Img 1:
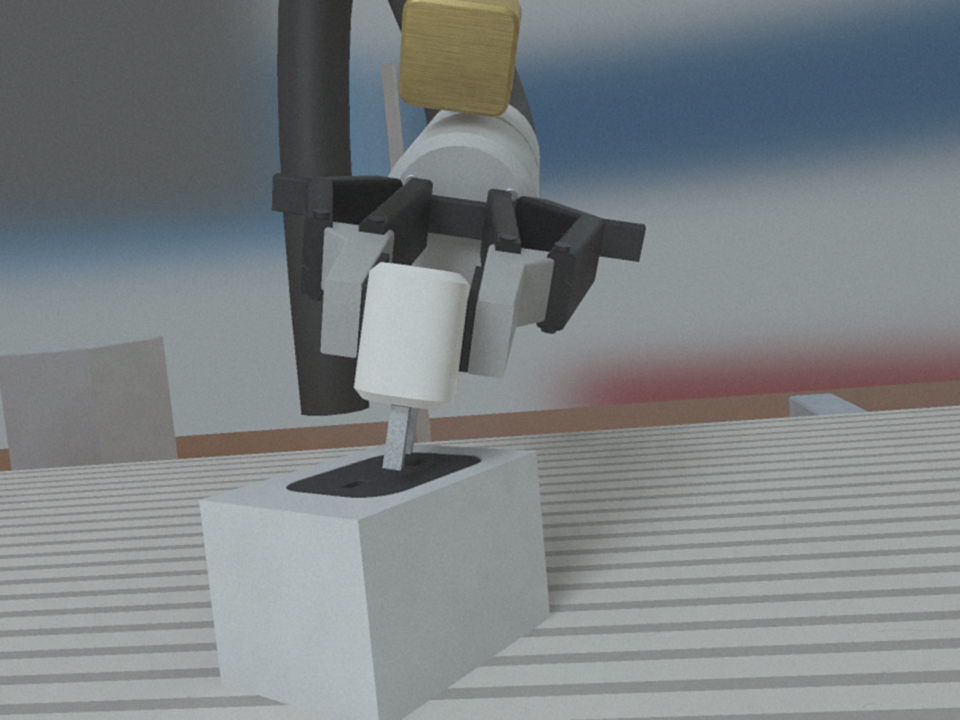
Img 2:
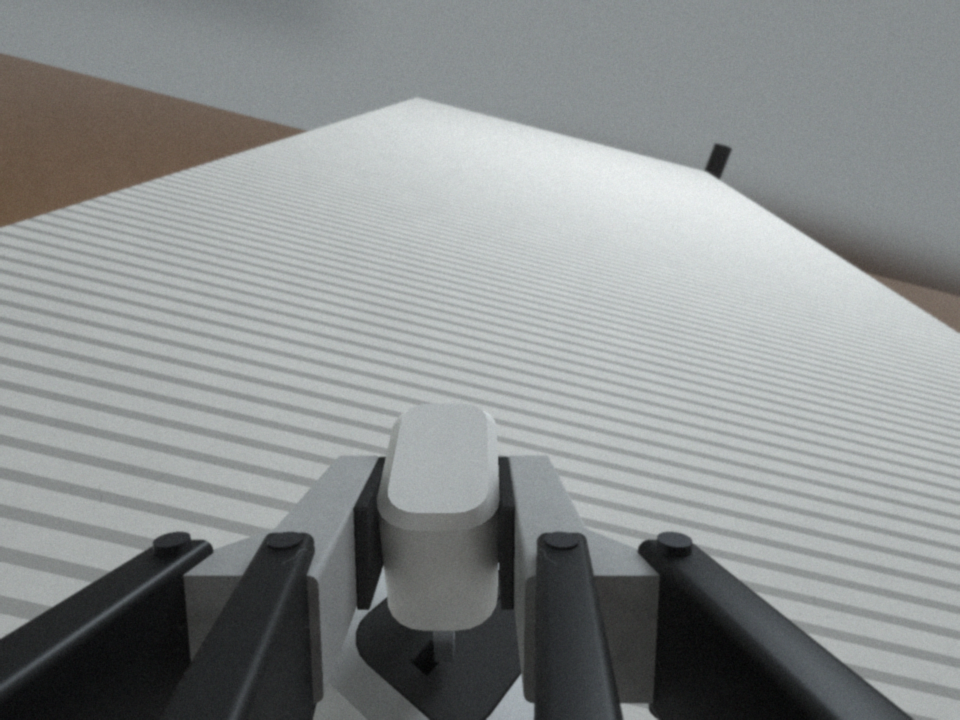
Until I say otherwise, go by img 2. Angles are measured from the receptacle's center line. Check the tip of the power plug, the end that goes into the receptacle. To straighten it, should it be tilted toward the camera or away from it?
Toward the camera
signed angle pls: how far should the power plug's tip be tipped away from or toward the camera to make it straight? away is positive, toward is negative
-5°
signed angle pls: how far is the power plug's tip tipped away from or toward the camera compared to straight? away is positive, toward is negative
+5°
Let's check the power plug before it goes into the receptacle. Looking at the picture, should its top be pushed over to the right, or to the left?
Right
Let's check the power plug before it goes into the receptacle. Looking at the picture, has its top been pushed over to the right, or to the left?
Left
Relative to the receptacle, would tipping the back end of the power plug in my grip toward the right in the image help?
Yes
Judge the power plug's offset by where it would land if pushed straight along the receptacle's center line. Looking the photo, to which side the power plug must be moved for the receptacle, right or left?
Right
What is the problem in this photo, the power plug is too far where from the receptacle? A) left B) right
A
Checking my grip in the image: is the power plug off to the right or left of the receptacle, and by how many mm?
Left, 3.8 mm
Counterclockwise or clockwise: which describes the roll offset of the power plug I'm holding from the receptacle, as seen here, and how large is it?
Counterclockwise, 35°.
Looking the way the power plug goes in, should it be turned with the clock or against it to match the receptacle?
With it
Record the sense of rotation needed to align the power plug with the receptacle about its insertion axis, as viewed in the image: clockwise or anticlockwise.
clockwise
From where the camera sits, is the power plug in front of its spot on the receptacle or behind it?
behind
